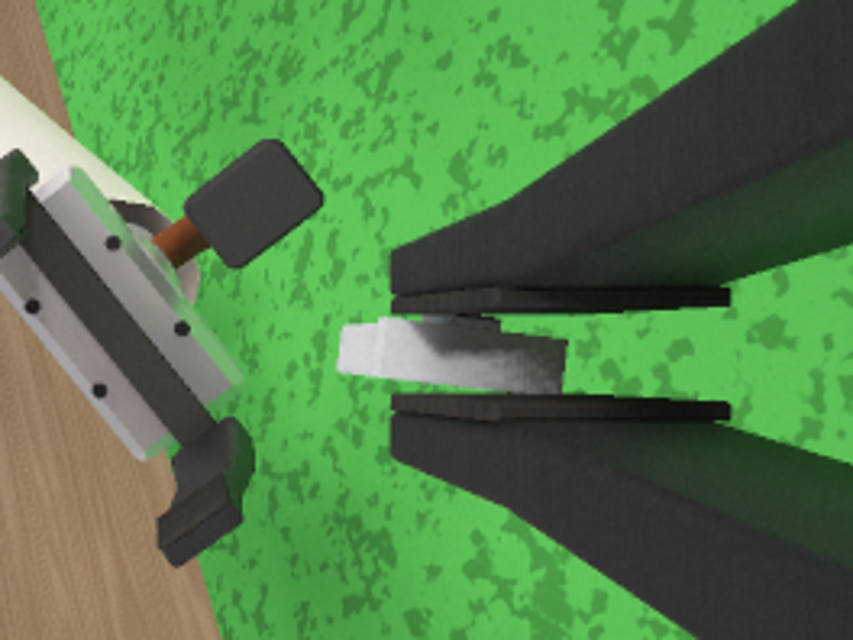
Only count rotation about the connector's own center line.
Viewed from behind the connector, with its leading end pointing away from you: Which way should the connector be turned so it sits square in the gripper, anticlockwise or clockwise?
Anticlockwise
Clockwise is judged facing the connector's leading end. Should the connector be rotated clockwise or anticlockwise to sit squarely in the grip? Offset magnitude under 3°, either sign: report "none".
Clockwise
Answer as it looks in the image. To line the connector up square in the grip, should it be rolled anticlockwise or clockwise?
Anticlockwise
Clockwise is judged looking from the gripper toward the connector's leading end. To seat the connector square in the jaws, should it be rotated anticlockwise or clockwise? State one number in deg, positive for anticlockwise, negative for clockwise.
7
